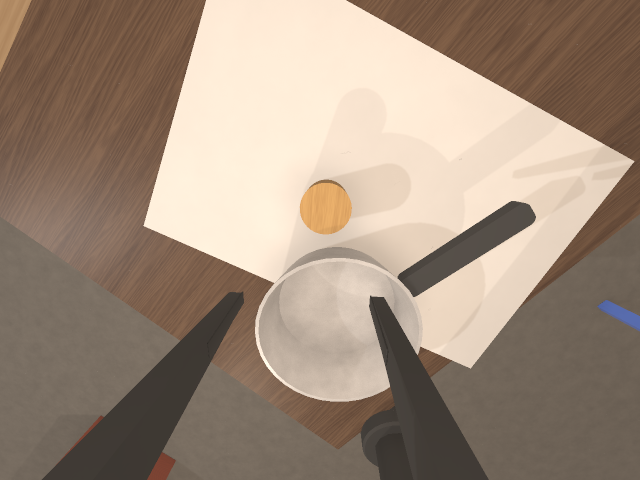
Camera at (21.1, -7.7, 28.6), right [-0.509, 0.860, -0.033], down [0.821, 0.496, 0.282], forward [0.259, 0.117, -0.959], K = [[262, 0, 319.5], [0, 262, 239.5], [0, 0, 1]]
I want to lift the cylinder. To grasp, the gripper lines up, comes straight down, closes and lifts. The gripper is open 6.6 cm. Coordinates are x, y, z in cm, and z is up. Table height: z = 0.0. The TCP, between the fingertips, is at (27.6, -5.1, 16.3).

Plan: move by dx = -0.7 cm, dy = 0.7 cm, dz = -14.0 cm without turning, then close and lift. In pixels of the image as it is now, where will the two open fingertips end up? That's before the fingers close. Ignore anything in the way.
(294, 228) and (358, 230)

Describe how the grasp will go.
A finger catches its edge, and pushes it aside.
